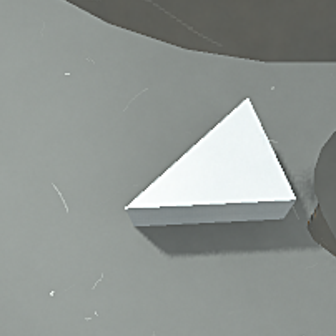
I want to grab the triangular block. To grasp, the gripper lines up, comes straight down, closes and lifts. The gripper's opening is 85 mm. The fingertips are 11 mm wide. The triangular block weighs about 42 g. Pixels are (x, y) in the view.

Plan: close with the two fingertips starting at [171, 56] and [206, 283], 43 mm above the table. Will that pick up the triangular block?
No
